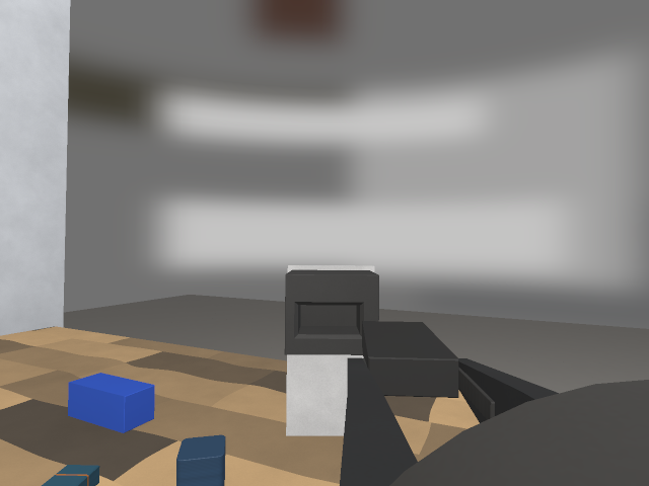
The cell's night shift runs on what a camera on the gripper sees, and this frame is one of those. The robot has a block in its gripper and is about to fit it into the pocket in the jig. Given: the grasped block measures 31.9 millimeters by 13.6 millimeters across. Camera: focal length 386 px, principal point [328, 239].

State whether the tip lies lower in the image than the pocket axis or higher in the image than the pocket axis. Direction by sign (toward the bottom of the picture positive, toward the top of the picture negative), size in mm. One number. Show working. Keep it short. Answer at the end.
Tip at [392, 334], pocket at [329, 320]
Gap along the axis ≈ 8.7 mm
Pushed straight in, it lands at [389, 330]
Its miss has a component of 10.3 px toward the bottom of the picture
Scale that way ≈ 1.81 px/mm
Offset = 10.3 / 1.81 = 5.7 mm
So: 5.7
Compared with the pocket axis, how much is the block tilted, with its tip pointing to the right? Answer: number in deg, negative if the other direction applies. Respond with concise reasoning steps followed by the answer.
Tip at [392, 334]
50 mm back along its center line: [405, 361]
If it were straight, that would be at [413, 361]
The difference has a component of 8.0 px to the left
At about 2.48 px/mm, that's 8.0 / 2.48 = 3.2 mm
Its rear end leans asin(3.2 / 50) = 4° that way, so its tip points to the right
So: 4
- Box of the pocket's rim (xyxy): [297, 305, 360, 335]
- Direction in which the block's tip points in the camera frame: [0.06, 0.02, 1.00]
